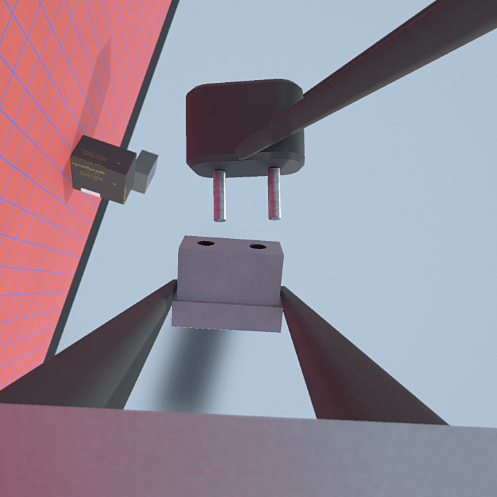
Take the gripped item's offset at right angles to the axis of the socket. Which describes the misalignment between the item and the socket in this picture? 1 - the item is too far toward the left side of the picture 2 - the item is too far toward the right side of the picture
2
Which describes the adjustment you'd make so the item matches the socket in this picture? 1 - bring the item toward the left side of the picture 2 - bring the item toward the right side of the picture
1
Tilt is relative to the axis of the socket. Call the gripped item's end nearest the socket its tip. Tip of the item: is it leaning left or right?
Right.
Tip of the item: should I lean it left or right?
Left.
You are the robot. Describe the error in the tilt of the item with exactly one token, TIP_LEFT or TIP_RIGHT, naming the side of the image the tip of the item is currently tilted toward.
TIP_RIGHT
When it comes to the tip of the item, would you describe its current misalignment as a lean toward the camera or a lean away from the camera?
Toward
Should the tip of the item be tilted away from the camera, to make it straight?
Yes
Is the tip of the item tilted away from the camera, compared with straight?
No
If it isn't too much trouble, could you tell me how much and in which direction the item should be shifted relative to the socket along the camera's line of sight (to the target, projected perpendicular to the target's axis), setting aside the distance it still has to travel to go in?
6.3 mm away from the camera
